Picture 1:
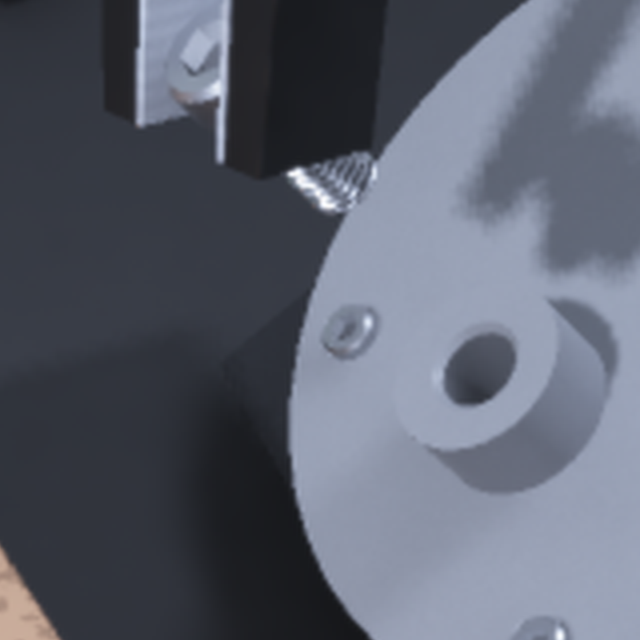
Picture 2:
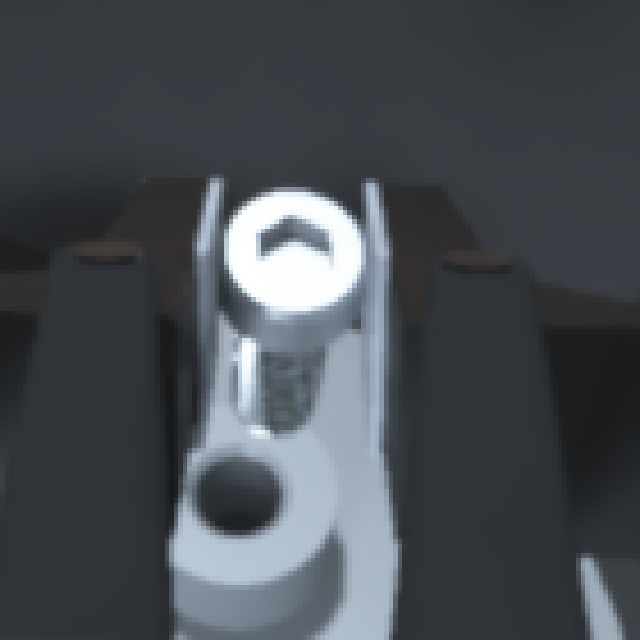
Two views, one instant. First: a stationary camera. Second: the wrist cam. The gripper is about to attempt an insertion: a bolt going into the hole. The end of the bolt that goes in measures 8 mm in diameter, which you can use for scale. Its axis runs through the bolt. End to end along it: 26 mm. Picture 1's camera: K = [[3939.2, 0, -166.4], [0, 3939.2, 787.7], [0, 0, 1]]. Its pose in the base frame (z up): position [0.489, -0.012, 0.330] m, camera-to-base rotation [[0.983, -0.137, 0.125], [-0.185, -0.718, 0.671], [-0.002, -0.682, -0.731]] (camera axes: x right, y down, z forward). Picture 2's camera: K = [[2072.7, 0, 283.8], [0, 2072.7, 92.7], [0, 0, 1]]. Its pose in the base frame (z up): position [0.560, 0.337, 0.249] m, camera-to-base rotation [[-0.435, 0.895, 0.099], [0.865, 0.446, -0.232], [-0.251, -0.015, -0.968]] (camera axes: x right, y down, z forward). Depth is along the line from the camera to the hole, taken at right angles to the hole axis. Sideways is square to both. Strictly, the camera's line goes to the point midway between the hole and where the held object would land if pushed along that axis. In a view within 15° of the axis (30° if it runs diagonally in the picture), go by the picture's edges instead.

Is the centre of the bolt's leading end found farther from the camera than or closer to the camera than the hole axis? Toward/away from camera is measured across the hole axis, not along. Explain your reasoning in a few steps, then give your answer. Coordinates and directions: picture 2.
Picture 2: leading end at [273, 400], hole at [238, 491]
Picture 1: leading end at [346, 184], hole at [474, 365]
Let g be the gap along the axis, d the offset away from picture 2's camera, and s the offset to the right in picture 2
s ≈ 3.1 mm
In picture 2 it looks 8.1 mm out along the axis: 0.45 g + 0.89 d - 0.01 s = 8.1
In picture 1 it looks 23.1 mm out along the axis: 0.68 g - 0.17 d + 0.71 s = 23.1
Solving: g = 29.3 mm, d = -5.7 mm
So: Closer
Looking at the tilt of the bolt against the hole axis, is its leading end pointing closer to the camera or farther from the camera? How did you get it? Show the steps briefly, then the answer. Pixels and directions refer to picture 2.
Leading end at [273, 400]
20 mm back along its center line: [289, 288]
If it were straight, that would be at [278, 281]
The difference has a component of 6.8 px closer to the camera
At about 10.24 px/mm, that's 6.8 / 10.24 = 0.7 mm
Its tail end leans asin(0.7 / 20) = 2° that way, so its leading end points farther from the camera
So: Farther
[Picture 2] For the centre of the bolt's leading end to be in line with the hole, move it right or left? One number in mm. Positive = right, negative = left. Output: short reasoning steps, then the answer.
Leading end at [273, 400], hole at [238, 491]
Gap along the axis ≈ 29.3 mm
Pushed straight in, it lands at [267, 542]
Its miss has a component of 30.2 px right
Scale that way ≈ 9.75 px/mm
Offset = 30.2 / 9.75 = 3.1 mm
So: -3.1
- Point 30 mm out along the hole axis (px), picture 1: [332, 234]
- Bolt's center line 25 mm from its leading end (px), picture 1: [215, 53]
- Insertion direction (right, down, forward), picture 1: [0.61, 0.39, 0.69]
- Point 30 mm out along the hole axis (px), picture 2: [240, 342]
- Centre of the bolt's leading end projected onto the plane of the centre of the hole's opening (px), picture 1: [484, 315]
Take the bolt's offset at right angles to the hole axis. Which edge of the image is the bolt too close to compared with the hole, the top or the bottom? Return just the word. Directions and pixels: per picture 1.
top
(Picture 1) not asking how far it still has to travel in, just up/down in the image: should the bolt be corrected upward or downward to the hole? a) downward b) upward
a
